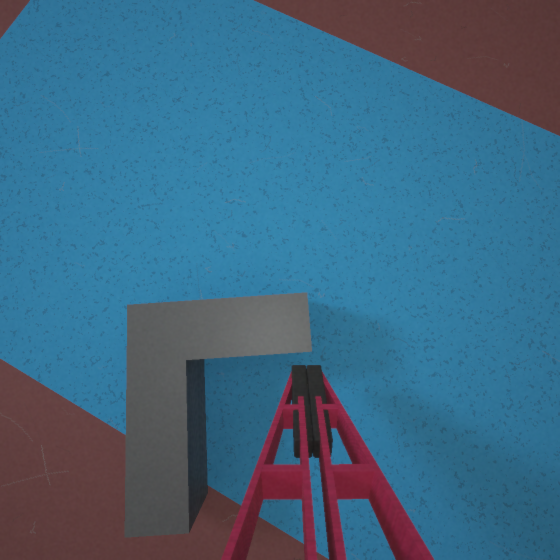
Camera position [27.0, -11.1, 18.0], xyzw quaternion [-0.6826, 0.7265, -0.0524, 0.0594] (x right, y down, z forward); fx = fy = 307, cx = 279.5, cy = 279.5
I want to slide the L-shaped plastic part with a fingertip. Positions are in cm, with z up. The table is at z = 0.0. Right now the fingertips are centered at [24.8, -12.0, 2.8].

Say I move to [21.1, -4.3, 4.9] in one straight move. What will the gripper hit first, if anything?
Nothing
